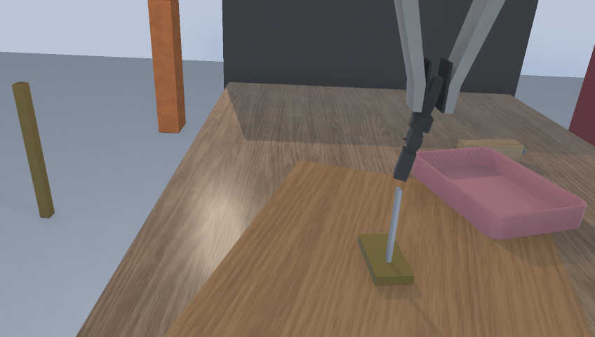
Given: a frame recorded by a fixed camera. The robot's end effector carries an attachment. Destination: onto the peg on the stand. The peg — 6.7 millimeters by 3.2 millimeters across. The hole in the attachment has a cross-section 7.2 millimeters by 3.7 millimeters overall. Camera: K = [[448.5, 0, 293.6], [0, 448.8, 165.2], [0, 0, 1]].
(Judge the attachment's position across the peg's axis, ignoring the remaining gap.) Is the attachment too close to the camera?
Yes.

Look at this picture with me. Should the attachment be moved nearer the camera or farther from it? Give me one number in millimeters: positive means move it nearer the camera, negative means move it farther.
-5 mm

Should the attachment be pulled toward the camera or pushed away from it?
pushed

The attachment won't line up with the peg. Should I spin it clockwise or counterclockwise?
Spin it 15° counterclockwise.

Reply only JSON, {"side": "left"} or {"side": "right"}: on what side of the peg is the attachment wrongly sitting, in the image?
{"side": "left"}

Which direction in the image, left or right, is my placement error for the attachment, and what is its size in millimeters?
Left, 1 mm

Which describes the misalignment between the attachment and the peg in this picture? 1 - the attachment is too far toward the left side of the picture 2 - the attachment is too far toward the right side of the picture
1

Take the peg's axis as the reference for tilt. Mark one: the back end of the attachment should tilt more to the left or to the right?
left
